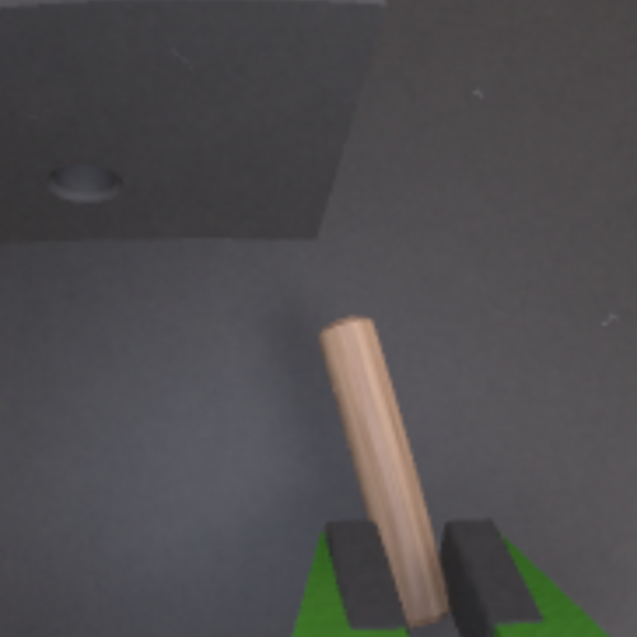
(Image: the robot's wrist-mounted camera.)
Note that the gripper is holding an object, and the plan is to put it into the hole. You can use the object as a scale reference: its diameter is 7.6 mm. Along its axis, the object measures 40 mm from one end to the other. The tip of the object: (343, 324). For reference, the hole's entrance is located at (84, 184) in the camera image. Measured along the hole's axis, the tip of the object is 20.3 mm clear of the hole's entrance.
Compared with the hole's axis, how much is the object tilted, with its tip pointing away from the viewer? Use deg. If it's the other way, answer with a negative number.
-2
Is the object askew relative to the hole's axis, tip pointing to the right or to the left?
Left
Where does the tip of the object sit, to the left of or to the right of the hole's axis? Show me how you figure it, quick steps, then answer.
Tip at (343, 324), hole at (84, 184)
Gap along the axis ≈ 20.3 mm
Pushed straight in, it lands at (336, 189)
Its miss has a component of 253.6 px to the right
Scale that way ≈ 7.24 px/mm
Offset = 253.6 / 7.24 = 35.0 mm
Answer: Right
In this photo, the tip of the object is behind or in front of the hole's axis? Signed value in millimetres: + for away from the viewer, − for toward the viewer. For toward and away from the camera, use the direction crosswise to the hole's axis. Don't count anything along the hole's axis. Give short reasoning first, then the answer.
Tip at (343, 324), hole at (84, 184)
Gap along the axis ≈ 20.3 mm
Pushed straight in, it lands at (336, 189)
Its miss has a component of 4.3 px away from the viewer
Scale that way ≈ 3.43 px/mm
Offset = 4.3 / 3.43 = 1.3 mm
Answer: 1.3
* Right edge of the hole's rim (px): (117, 183)
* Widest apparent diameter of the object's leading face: 43 px
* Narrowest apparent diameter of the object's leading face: 10 px
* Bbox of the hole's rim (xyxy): [52, 168, 117, 199]
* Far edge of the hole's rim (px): (89, 199)
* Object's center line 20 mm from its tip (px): (385, 470)
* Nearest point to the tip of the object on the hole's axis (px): (76, 320)
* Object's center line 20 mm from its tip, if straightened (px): (348, 474)
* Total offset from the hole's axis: 35.0 mm
